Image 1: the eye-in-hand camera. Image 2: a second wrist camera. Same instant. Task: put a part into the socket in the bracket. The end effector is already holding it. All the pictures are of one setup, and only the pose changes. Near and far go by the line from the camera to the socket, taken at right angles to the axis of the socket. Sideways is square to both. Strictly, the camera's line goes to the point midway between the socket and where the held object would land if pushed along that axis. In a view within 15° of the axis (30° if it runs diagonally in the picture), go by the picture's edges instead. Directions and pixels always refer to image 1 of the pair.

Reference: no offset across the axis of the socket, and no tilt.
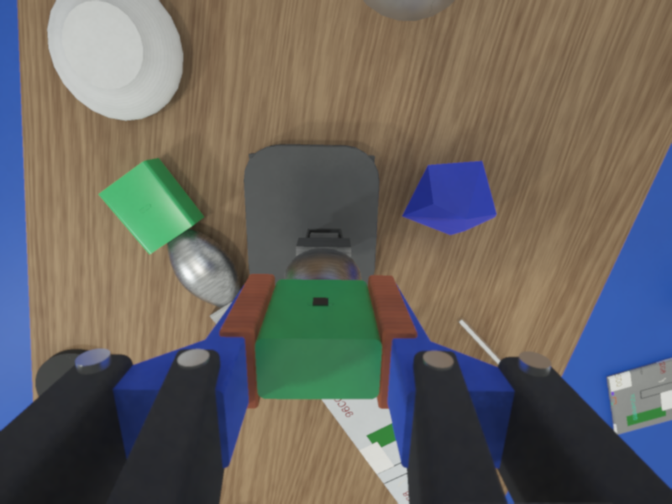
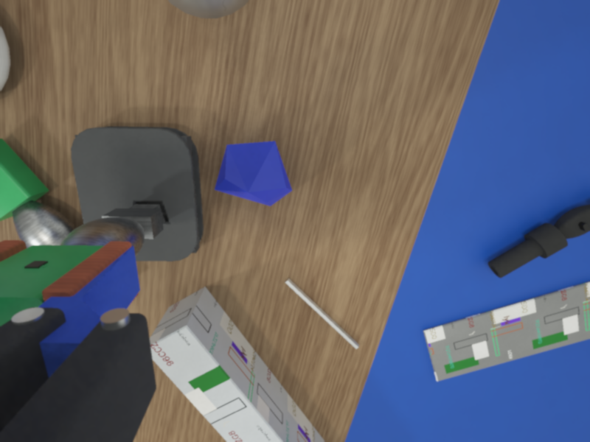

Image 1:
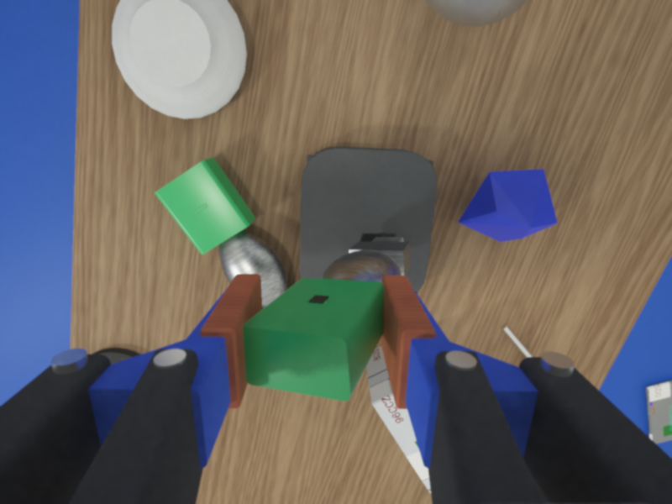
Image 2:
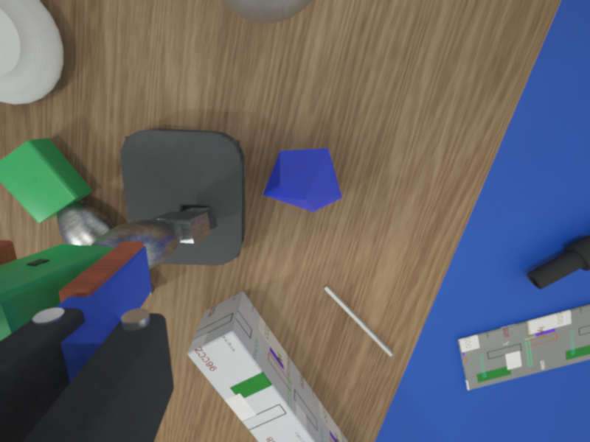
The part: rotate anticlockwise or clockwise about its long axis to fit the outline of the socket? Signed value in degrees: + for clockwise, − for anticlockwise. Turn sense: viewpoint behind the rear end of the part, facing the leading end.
+8
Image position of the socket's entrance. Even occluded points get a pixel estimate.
[377, 246]
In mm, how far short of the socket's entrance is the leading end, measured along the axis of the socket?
2.5 mm

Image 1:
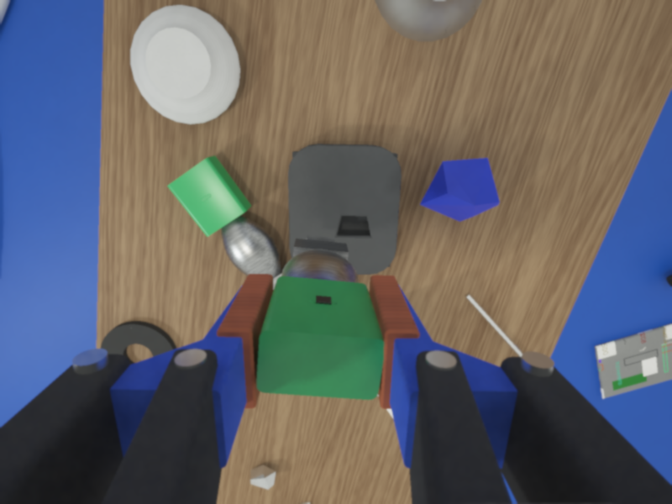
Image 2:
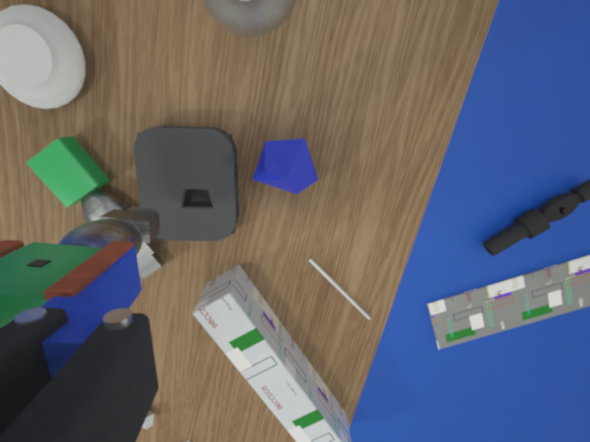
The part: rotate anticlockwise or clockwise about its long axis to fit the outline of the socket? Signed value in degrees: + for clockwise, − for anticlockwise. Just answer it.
-5
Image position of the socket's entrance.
[354, 226]
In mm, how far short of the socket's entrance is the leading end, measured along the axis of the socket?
29.7 mm

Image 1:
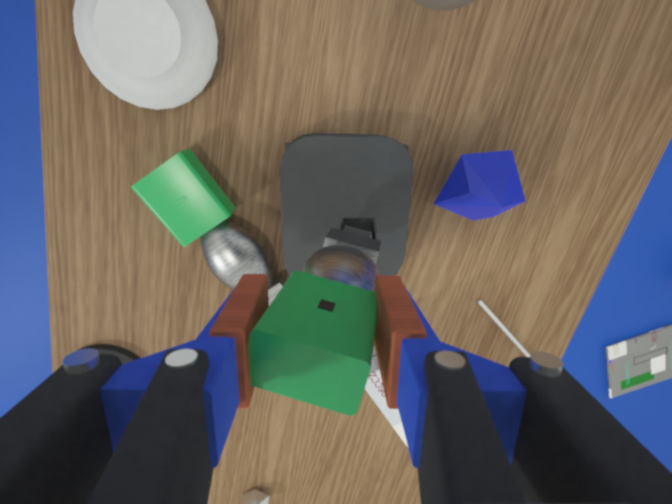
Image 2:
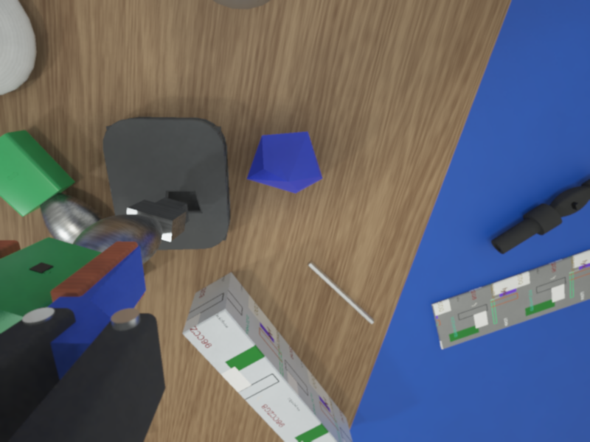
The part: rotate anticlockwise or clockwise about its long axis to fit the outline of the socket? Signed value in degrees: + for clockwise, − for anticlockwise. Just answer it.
-11
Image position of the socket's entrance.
[358, 230]
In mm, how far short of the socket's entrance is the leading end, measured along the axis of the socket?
5.9 mm

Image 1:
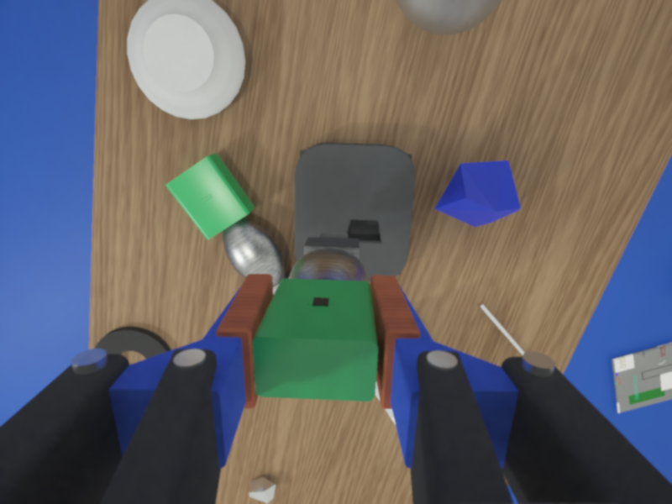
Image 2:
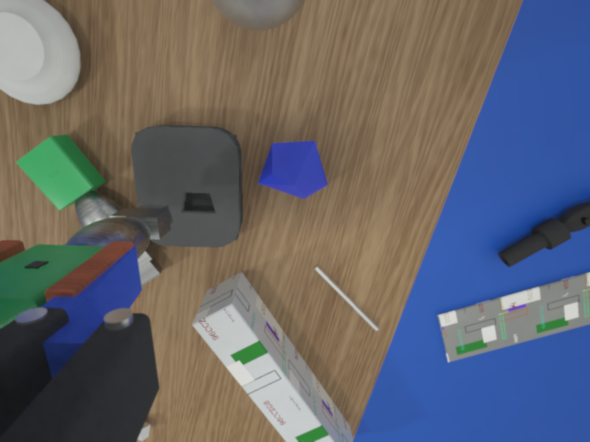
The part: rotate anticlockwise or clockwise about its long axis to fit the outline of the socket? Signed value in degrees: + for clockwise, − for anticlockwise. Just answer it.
+1
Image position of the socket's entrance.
[364, 231]
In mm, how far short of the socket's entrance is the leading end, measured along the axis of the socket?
18.6 mm

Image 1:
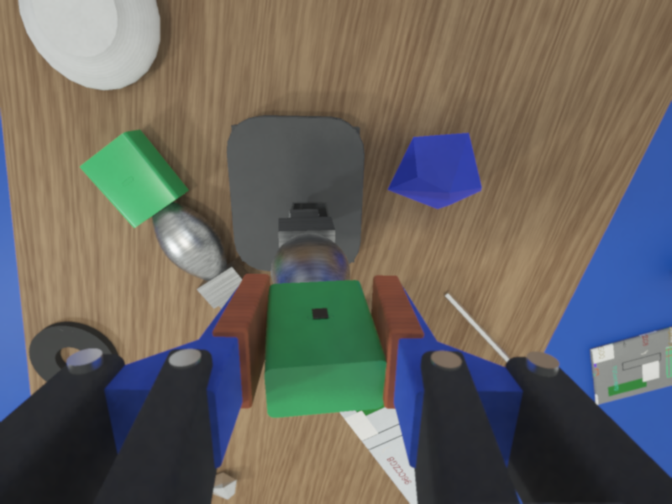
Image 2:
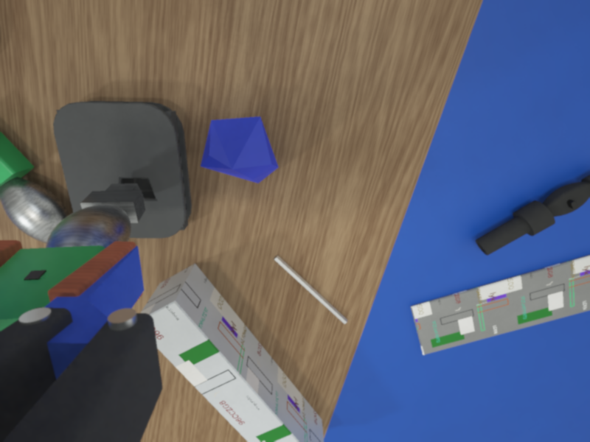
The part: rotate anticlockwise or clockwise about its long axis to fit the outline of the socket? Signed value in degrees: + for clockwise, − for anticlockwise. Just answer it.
0
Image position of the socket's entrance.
[309, 215]
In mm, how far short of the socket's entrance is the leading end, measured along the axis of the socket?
4.5 mm
